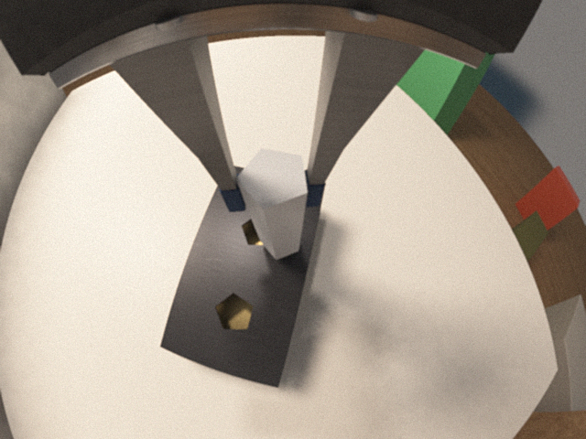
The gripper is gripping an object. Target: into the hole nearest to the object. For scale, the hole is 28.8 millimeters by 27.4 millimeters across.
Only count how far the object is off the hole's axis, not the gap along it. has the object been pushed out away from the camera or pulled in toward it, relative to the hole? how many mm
pulled in toward the camera, 13.2 mm

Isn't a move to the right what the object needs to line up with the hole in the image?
No

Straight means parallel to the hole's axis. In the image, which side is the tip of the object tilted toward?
Right

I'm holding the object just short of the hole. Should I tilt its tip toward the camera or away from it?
Toward the camera.

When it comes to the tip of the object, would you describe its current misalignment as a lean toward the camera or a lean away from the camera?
Away

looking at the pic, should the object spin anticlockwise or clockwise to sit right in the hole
clockwise

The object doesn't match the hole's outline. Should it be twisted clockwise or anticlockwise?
clockwise

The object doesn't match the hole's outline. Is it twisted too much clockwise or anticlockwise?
anticlockwise
